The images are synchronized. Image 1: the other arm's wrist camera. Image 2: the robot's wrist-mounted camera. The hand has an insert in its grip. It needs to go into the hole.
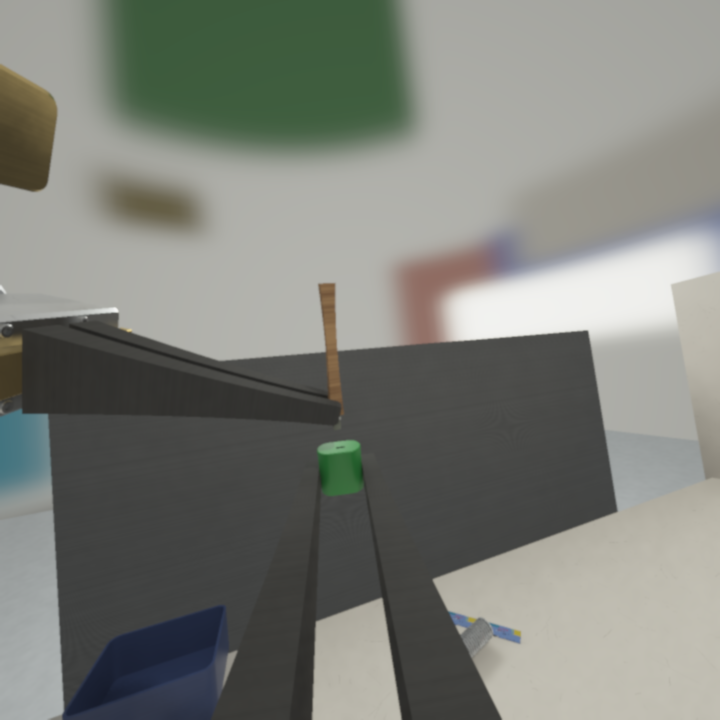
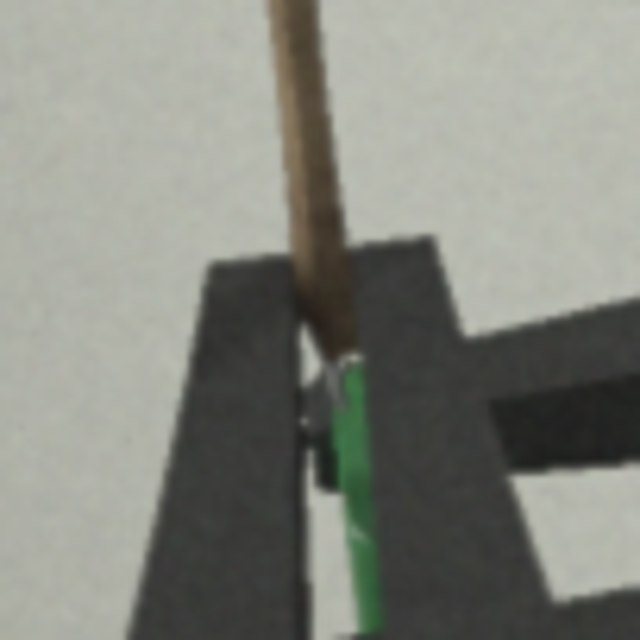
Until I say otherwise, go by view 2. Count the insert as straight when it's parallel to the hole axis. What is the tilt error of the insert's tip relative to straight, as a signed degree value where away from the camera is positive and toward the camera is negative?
-2°

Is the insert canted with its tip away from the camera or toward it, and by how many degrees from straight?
Tip toward the camera, 2°

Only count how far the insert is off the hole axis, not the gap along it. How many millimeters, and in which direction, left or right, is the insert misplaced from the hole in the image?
6 mm, left

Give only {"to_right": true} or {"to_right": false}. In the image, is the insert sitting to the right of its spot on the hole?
{"to_right": false}
